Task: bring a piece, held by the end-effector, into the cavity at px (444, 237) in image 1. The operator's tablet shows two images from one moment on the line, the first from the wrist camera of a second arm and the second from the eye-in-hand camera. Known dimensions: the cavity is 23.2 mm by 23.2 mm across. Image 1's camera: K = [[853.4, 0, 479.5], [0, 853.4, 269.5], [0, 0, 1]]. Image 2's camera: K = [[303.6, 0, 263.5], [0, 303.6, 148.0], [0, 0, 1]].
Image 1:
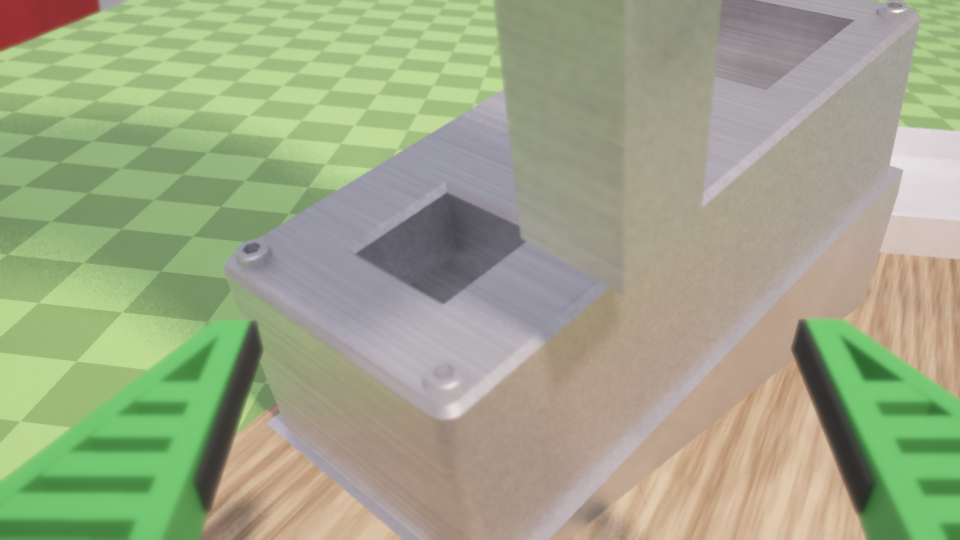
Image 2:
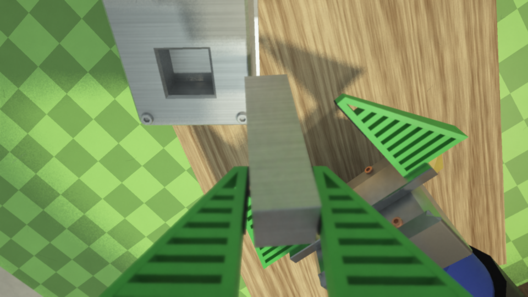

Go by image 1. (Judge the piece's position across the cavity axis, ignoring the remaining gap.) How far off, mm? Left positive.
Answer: -26 mm

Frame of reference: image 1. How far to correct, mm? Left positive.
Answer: 26 mm

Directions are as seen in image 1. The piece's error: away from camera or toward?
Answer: Toward the camera.

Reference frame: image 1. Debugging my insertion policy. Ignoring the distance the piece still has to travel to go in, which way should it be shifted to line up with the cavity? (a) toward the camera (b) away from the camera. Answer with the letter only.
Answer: b

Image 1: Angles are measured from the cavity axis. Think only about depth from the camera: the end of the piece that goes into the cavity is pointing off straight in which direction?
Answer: Away from the camera
